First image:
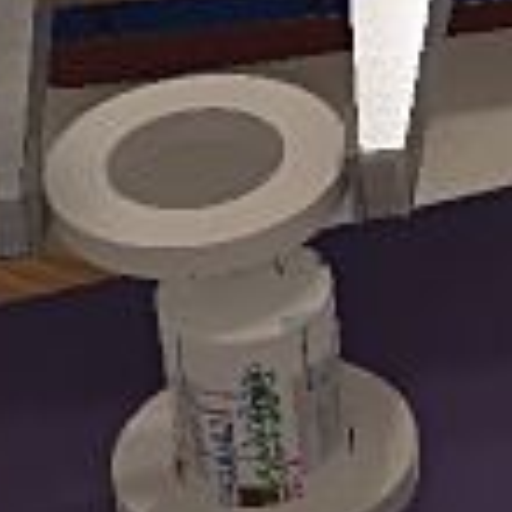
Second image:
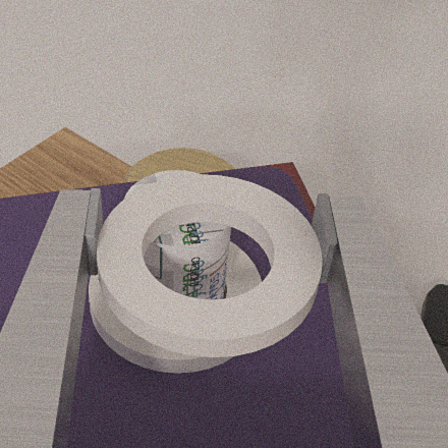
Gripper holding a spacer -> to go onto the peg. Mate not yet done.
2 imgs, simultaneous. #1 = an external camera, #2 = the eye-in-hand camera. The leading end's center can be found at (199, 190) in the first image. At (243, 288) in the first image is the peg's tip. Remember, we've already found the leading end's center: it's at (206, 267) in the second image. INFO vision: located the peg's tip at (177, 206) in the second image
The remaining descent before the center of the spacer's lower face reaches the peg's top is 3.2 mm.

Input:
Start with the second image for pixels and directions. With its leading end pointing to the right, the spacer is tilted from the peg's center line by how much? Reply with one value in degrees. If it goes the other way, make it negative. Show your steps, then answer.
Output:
Leading end at (206, 267)
10 mm back along its center line: (208, 233)
If it were straight, that would be at (208, 233)
The difference has a component of 0.0 px to the left
At about 5.19 px/mm, that's 0.0 / 5.19 = 0.0 mm
Its top leans asin(0.0 / 10) = 0° that way
Answer: 0
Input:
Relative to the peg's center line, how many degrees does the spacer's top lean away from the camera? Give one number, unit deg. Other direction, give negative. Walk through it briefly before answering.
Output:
Leading end at (206, 267)
10 mm back along its center line: (208, 233)
If it were straight, that would be at (208, 233)
The difference has a component of 0.0 px further from the camera
At about 3.68 px/mm, that's 0.0 / 3.68 = 0.0 mm
Its top leans asin(0.0 / 10) = 0° that way
Answer: 0
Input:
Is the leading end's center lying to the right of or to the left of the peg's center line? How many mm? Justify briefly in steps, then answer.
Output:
Leading end at (206, 267), peg at (177, 206)
Gap along the axis ≈ 3.2 mm
Pushed straight on, it lands at (205, 277)
Its miss has a component of 31.3 px to the right
Scale that way ≈ 4.63 px/mm
Offset = 31.3 / 4.63 = 6.8 mm
Answer: Right, 6.8 mm
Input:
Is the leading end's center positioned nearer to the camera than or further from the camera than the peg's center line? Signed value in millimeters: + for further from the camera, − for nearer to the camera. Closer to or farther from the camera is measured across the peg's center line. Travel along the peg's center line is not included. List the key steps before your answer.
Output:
The second image: leading end at (206, 267), peg at (177, 206)
The first image: leading end at (199, 190), peg at (243, 288)
Let g be the gap along the axis, d the offset away from the second image's camera, and s the offset to the right in the second image
s ≈ 6.7 mm
In the second image it looks -12.3 mm out along the axis: 0.72 g + 0.69 d - 0.02 s = -12.3
In the first image it looks 15.1 mm out along the axis: 0.81 g - 0.58 d + 0.06 s = 15.1
Solving: g = 3.2 mm, d = -20.9 mm
Answer: -20.9
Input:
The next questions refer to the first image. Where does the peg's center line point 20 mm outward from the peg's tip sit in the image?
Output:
(228, 171)
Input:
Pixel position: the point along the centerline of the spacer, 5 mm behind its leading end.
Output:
(195, 161)
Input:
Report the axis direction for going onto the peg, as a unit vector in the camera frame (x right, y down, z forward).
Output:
[0.05, 0.89, 0.46]
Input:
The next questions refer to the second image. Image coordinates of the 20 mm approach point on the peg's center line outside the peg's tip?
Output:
(179, 137)
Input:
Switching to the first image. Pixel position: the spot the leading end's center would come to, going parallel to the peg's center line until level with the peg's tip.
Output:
(202, 208)
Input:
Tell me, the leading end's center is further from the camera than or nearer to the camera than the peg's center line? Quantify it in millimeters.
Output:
Further, 21.5 mm
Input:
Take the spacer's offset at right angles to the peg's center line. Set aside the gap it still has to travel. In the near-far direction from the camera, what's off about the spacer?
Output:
It's too far from the camera.
